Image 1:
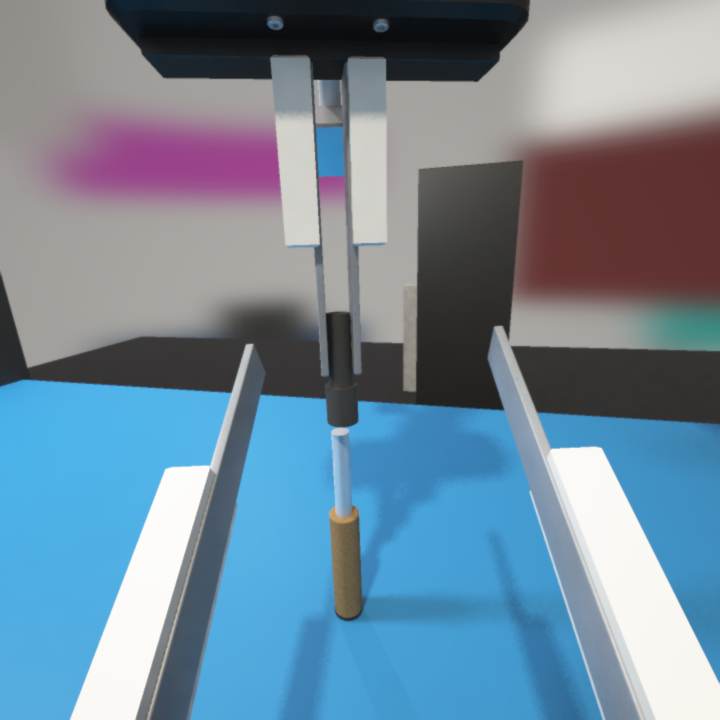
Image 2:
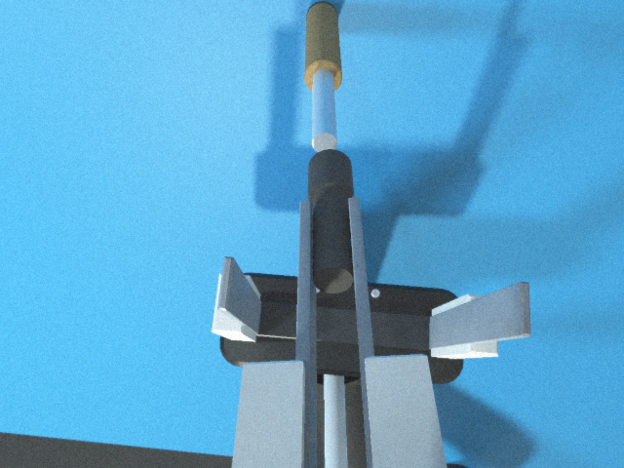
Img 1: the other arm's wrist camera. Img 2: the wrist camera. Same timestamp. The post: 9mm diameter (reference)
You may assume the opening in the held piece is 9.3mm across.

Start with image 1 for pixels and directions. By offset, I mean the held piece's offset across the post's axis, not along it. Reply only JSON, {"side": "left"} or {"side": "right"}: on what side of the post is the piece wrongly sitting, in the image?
{"side": "right"}
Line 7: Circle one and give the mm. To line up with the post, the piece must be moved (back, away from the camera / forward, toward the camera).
Back, away from the camera, 4.7 mm
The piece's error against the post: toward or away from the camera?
Toward
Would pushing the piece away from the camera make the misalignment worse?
No
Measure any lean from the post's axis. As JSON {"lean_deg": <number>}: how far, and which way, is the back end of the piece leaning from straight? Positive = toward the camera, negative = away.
{"lean_deg": -1.6}
